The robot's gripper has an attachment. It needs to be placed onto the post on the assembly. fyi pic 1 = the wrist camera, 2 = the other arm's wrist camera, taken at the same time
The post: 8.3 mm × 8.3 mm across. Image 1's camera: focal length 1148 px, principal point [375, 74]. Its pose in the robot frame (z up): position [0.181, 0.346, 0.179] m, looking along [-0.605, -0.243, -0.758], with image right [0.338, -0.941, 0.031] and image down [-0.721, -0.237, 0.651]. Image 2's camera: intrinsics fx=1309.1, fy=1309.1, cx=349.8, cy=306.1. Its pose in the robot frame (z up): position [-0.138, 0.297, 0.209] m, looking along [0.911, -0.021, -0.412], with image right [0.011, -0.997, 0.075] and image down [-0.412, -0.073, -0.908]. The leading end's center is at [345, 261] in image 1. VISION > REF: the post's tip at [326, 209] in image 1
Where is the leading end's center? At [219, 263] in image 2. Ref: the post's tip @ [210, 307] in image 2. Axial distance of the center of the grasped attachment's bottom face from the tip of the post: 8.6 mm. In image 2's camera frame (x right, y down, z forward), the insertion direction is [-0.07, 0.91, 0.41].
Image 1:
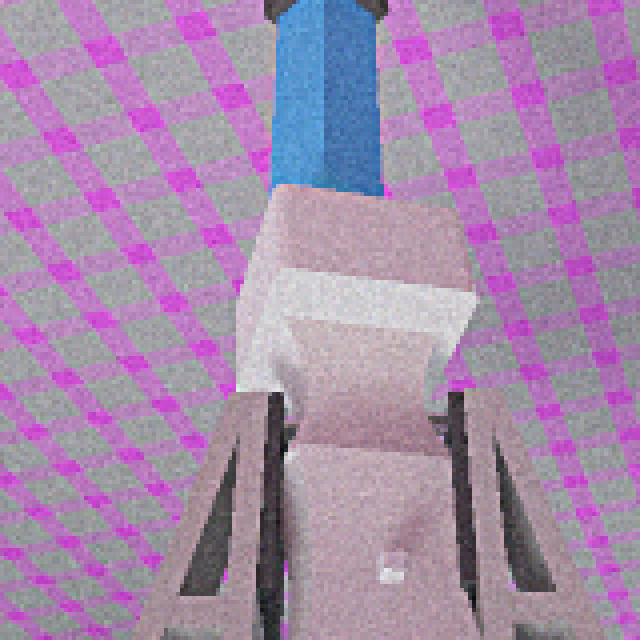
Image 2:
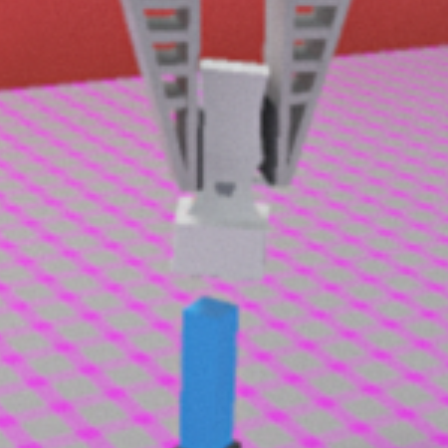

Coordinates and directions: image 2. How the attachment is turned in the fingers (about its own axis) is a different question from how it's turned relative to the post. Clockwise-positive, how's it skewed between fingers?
+16°
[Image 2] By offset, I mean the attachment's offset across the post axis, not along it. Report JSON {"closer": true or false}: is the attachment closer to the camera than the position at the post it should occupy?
{"closer": false}
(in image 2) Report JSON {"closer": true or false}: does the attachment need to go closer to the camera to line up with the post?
{"closer": true}
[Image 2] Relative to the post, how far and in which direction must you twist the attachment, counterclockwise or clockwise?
Twist it 29° clockwise.
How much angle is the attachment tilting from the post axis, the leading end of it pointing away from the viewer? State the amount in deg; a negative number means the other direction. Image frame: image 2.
-4
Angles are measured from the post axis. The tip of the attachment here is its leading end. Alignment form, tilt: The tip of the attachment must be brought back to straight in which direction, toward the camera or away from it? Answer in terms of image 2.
The tip must be brought back 4° away from the camera.
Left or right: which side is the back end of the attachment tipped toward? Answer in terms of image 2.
Right
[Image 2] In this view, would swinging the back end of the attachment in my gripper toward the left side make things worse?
No
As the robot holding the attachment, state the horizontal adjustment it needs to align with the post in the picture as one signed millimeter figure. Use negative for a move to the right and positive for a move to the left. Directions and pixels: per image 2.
+1.3 mm
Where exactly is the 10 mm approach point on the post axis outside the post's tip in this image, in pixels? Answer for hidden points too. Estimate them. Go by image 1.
[325, 287]
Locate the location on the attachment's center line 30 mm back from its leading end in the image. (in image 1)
[372, 562]
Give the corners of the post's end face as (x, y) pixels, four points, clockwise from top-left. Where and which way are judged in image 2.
[181, 309], [203, 295], [239, 305], [218, 319]
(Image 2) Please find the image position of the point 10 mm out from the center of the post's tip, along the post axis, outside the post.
[212, 261]
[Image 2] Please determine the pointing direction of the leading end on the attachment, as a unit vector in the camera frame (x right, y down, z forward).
[-0.11, 0.93, 0.35]
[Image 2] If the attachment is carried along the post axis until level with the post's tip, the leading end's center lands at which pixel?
[217, 302]
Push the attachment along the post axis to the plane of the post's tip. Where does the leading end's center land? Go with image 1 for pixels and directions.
[344, 194]
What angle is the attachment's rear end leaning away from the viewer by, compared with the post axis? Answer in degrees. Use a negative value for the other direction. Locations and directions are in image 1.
-3
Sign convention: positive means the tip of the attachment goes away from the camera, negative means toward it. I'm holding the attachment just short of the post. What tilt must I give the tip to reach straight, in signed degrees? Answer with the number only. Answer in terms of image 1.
-3
